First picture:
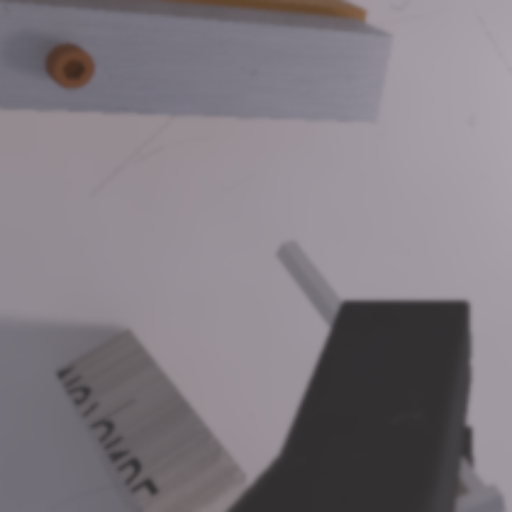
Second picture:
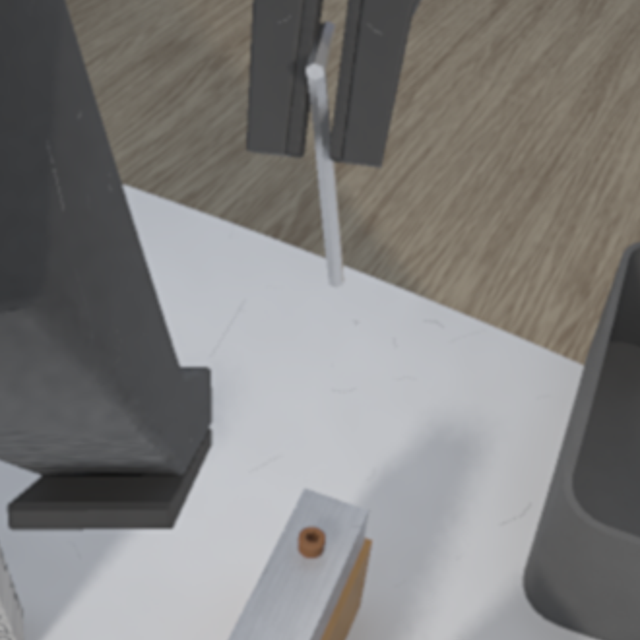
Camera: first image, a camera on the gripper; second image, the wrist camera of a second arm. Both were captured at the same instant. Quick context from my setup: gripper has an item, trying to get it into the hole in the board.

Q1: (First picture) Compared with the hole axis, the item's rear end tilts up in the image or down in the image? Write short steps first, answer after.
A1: Tip at [287, 250]
30 mm back along its center line: [406, 406]
If it were straight, that would be at [420, 363]
The difference has a component of 40.2 px down in the image
At about 9.26 px/mm, that's 40.2 / 9.26 = 4.3 mm
Its rear end leans asin(4.3 / 30) = 8° that way, so its tip points up in the image
Answer: down

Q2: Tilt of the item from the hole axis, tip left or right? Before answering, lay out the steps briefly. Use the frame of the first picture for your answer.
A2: Tip at [287, 250]
30 mm back along its center line: [406, 406]
If it were straight, that would be at [420, 363]
The difference has a component of 14.4 px left
At about 9.69 px/mm, that's 14.4 / 9.69 = 1.5 mm
Its rear end leans asin(1.5 / 30) = 3° that way, so its tip points right
Answer: right

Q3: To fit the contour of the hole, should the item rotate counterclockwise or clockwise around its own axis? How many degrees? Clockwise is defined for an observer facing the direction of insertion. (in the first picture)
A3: Unclear from this view: probably between 39° clockwise and 6° clockwise. I'd look again from closer, or from another side.

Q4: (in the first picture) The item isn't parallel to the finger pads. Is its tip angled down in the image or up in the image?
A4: up
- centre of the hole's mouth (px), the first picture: [74, 69]
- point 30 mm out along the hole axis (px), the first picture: [133, 119]
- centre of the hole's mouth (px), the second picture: [312, 537]
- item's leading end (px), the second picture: [336, 283]
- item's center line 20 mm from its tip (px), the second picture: [328, 193]
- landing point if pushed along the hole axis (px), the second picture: [312, 537]
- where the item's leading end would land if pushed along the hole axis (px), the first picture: [74, 69]

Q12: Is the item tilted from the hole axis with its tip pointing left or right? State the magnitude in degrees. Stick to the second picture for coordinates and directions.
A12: 8° right
